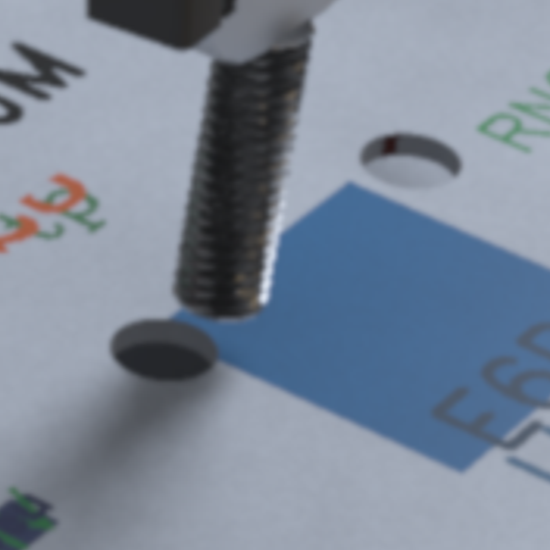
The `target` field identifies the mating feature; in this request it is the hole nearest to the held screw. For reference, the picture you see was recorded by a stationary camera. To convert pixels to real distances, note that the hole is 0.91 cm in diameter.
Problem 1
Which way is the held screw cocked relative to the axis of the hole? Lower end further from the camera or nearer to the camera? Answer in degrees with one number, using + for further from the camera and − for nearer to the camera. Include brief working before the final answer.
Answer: If it were straight, the held screw would be seen about 56° from end-on
It's seen about 59° from end-on
Its rear end leans 59 - 56 = 3° further from the camera, so its lower end points nearer to the camera
So: -3
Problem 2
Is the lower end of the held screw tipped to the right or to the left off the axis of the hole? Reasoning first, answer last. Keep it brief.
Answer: Lower end at (218, 298)
20 mm back along its center line: (255, 84)
If it were straight, that would be at (239, 90)
The difference has a component of 15.3 px to the right
At about 12.57 px/mm, that's 15.3 / 12.57 = 1.2 mm
Its rear end leans asin(1.2 / 20) = 3° that way, so its lower end points to the left
So: left
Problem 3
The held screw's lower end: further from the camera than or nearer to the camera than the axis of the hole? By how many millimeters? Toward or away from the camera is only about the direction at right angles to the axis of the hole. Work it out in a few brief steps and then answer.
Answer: Lower end at (218, 298), hole at (163, 349)
Gap along the axis ≈ 4.0 mm
Pushed straight in, it lands at (214, 338)
Its miss has a component of 15.8 px further from the camera
Scale that way ≈ 6.91 px/mm
Offset = 15.8 / 6.91 = 2.3 mm
So: further, 2.3 mm
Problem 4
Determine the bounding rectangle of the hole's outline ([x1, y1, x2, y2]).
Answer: [109, 318, 218, 381]
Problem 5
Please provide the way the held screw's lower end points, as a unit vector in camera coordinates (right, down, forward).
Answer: [-0.12, 0.77, 0.62]
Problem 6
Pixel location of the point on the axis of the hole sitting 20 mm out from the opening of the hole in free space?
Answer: (183, 143)
